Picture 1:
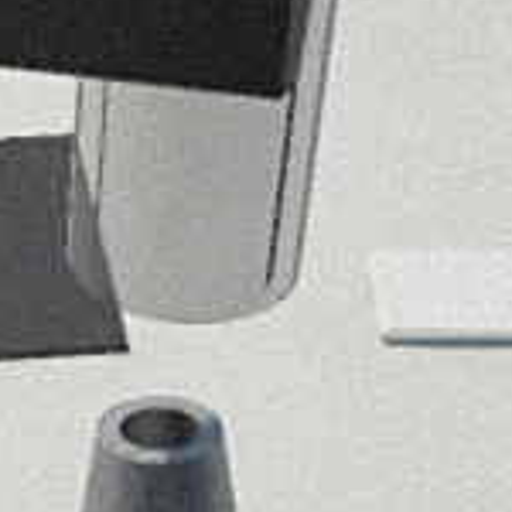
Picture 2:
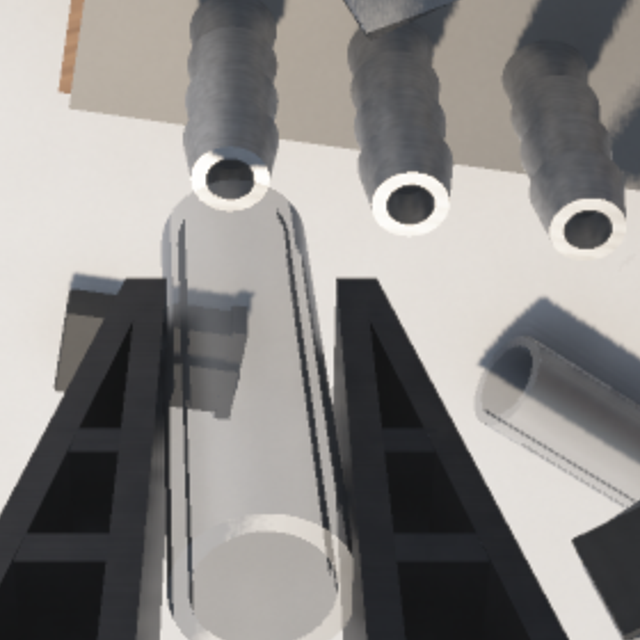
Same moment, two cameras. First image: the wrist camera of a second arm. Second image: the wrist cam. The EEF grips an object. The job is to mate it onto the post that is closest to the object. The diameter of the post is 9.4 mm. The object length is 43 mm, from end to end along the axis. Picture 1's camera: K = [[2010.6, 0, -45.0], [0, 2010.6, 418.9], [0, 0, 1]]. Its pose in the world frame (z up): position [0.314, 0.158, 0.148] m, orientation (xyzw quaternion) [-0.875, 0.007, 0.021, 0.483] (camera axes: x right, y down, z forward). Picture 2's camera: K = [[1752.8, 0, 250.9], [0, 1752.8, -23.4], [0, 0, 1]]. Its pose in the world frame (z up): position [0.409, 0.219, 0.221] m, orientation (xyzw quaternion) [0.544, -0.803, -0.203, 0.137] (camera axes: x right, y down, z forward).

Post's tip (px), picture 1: (159, 428)
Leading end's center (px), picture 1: (182, 262)
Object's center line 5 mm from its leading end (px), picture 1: (190, 182)
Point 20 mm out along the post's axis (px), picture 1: (164, 108)
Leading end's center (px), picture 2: (233, 240)
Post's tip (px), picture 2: (230, 179)
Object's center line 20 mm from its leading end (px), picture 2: (245, 378)
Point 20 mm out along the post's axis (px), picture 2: (227, 316)
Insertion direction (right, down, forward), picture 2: [0.00, -0.47, 0.88]
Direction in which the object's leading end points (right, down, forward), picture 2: [-0.06, -0.40, 0.92]
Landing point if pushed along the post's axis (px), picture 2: (234, 167)
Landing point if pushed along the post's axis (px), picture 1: (179, 435)
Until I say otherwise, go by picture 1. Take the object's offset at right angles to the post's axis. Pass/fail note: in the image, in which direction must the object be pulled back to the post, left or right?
Left
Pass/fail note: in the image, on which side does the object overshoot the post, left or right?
Right
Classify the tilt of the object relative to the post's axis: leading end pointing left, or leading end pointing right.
Left
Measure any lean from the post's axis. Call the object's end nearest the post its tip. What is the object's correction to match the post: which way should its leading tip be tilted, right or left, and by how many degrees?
Right, 4 degrees
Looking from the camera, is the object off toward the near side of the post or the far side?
Near side
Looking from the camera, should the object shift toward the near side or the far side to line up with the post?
Far side
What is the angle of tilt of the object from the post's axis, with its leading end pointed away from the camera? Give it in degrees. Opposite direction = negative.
4
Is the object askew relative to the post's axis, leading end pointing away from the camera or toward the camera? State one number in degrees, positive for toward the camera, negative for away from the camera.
-4
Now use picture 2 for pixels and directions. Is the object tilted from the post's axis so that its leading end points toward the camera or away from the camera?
Away
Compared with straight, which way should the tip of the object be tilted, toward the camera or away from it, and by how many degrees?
Toward the camera, 5°
